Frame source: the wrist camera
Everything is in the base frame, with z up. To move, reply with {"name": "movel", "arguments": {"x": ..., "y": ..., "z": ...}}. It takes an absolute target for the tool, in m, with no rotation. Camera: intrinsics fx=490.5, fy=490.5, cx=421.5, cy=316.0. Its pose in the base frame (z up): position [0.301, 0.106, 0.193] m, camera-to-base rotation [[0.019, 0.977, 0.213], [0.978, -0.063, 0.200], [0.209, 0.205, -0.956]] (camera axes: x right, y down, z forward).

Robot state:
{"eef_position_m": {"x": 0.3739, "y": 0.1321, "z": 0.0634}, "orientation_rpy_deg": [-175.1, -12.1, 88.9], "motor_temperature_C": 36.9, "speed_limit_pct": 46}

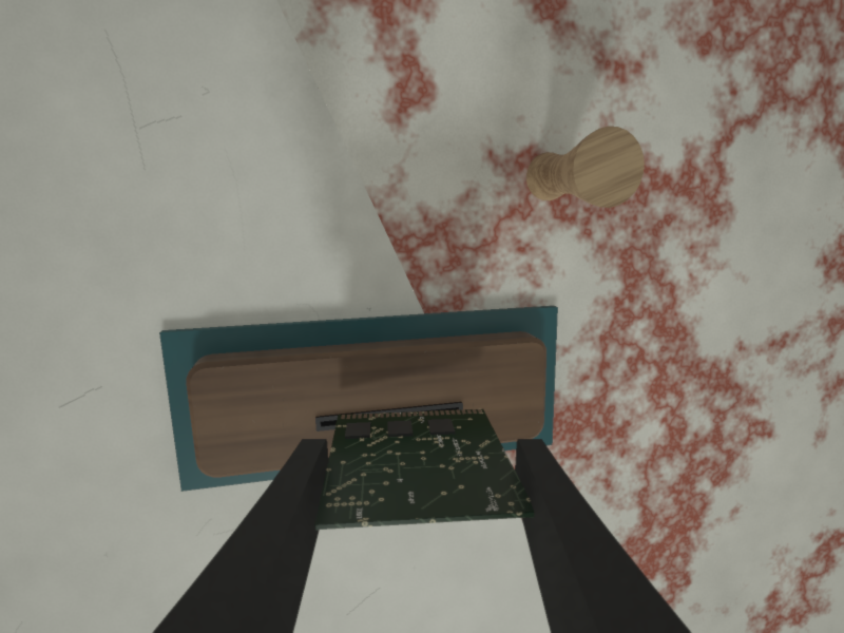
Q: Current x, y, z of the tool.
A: {"x": 0.3739, "y": 0.1321, "z": 0.0634}
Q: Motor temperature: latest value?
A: 36.9 C
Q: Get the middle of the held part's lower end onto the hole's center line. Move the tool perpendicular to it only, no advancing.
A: {"name": "movel", "arguments": {"x": 0.3787, "y": 0.1260, "z": 0.0634}}
